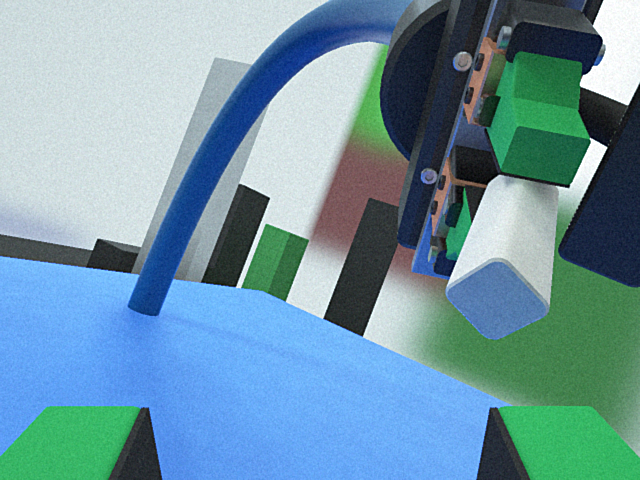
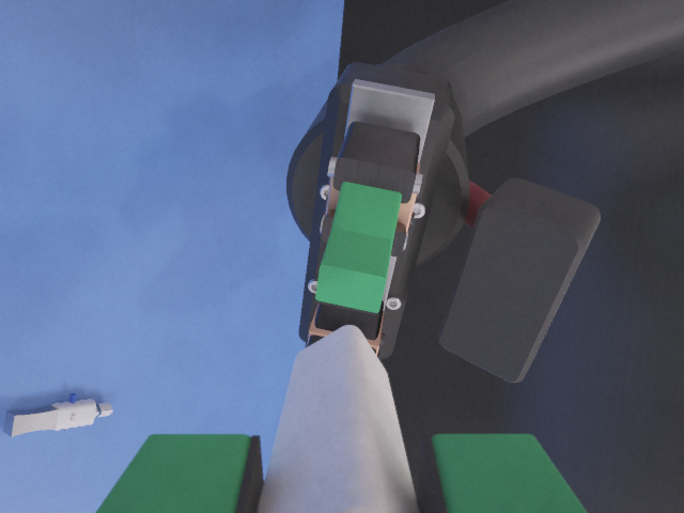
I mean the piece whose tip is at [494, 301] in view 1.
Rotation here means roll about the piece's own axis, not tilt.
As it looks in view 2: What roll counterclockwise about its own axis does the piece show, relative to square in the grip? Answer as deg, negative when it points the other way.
31
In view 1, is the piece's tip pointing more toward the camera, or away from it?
toward
